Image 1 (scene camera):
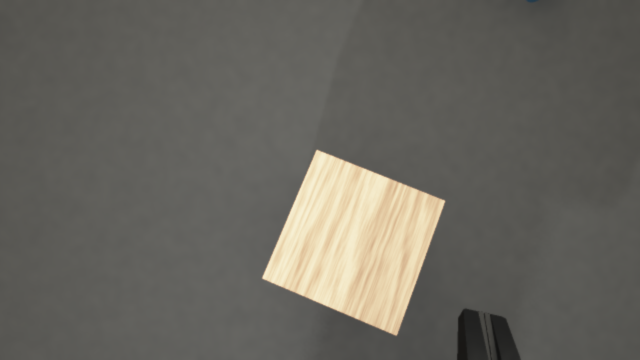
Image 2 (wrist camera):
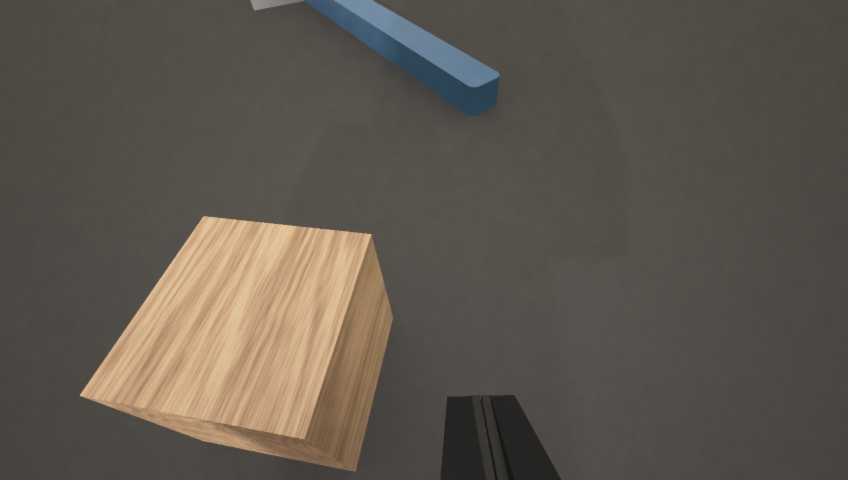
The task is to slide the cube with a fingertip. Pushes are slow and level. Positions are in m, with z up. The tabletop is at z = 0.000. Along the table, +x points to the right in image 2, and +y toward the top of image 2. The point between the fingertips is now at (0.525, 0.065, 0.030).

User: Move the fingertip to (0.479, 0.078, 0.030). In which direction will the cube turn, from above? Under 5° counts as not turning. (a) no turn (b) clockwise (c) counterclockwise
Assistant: a
